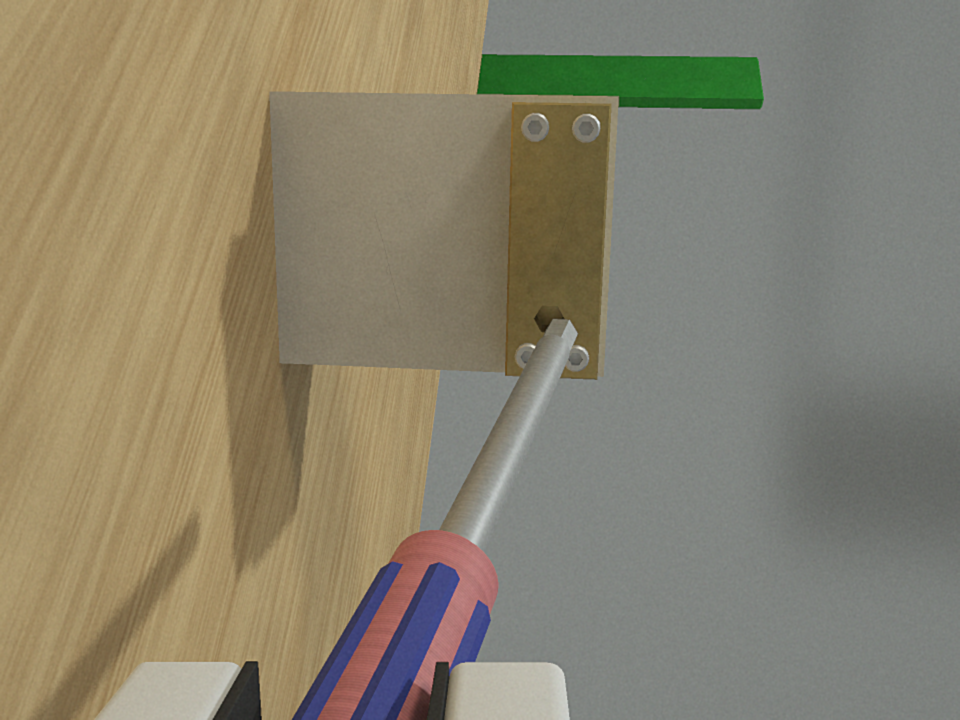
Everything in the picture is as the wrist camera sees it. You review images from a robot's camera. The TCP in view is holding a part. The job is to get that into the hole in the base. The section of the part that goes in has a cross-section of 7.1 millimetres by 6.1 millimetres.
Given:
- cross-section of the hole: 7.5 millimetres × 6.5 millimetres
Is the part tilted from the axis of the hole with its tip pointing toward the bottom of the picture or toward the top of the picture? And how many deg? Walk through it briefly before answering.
Tip at (561, 331)
50 mm back along its center line: (506, 446)
If it were straight, that would be at (559, 397)
The difference has a component of 53.9 px toward the bottom of the picture
At about 5.84 px/mm, that's 53.9 / 5.84 = 9.2 mm
Its back end leans asin(9.2 / 50) = 11° that way, so its tip points toward the top of the picture
Answer: Up, 11°
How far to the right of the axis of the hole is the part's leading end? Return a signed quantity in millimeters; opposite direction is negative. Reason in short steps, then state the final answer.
Tip at (561, 331), hole at (549, 319)
Gap along the axis ≈ 21.2 mm
Pushed straight in, it lands at (562, 313)
Its miss has a component of 12.9 px to the right
Scale that way ≈ 4.21 px/mm
Offset = 12.9 / 4.21 = 3.1 mm
Answer: 3.1
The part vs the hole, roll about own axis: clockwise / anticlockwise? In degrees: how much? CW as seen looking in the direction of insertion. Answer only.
Anticlockwise, 2°
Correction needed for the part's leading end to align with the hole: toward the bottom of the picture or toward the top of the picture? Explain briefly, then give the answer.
Tip at (561, 331), hole at (549, 319)
Gap along the axis ≈ 21.2 mm
Pushed straight in, it lands at (562, 313)
Its miss has a component of 6.3 px toward the top of the picture
Scale that way ≈ 4.13 px/mm
Offset = 6.3 / 4.13 = 1.5 mm
Answer: Down
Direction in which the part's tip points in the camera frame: [0.26, -0.41, 0.87]
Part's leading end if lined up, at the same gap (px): (547, 338)
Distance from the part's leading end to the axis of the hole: 3.4 mm
